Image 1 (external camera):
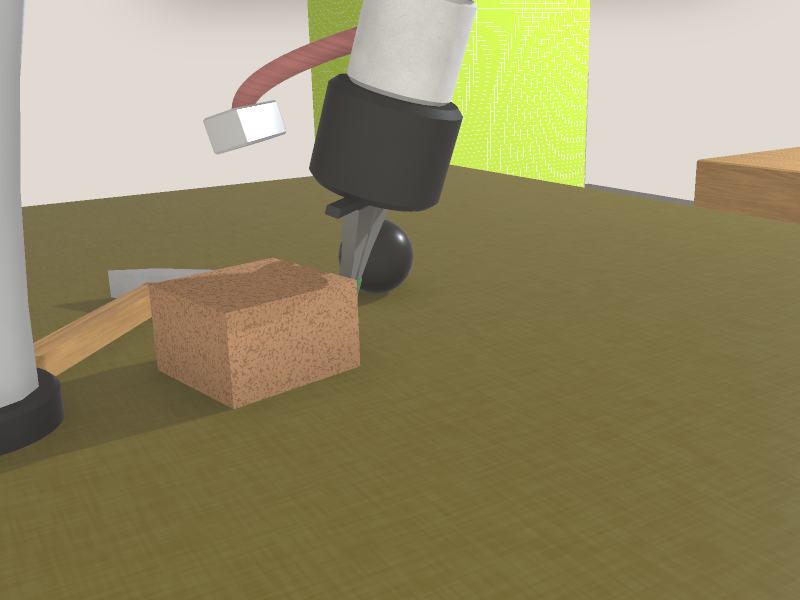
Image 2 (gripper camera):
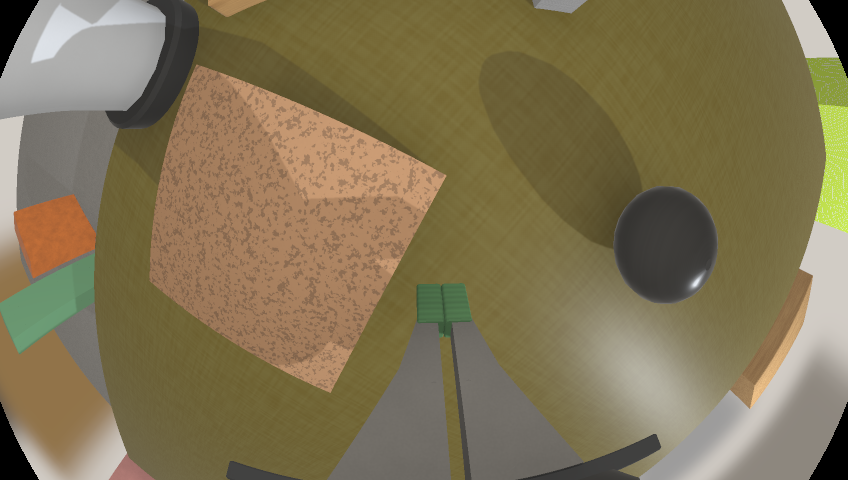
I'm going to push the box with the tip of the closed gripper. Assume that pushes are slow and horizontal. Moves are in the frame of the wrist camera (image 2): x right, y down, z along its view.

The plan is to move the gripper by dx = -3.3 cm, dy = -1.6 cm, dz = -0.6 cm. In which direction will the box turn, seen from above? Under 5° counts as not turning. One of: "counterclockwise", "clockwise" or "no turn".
no turn

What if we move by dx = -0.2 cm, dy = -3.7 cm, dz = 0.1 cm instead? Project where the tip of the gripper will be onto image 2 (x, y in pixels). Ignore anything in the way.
(436, 204)

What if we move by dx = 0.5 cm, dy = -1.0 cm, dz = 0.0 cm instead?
(453, 268)

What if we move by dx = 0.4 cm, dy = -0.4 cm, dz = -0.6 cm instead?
(452, 285)

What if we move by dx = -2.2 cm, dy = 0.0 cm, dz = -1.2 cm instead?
(383, 298)

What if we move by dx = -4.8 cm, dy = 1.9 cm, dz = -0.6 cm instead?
(326, 337)

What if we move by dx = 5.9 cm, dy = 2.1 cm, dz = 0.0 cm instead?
(565, 331)
